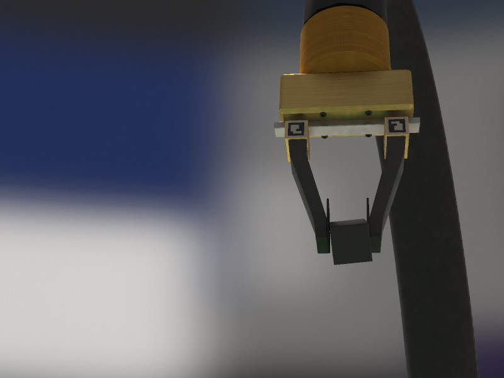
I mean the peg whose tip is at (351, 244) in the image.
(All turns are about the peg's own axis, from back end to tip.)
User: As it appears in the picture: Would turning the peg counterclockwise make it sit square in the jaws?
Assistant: no
